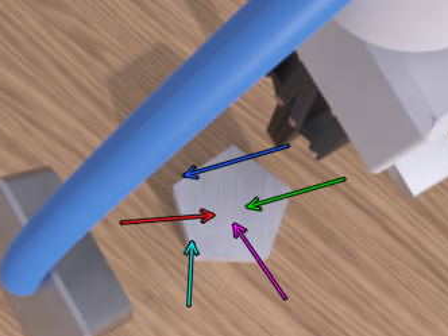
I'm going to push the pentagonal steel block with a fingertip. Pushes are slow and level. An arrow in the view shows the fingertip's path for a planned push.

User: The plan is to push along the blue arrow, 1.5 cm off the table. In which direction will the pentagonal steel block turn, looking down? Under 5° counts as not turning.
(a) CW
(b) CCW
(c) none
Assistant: b
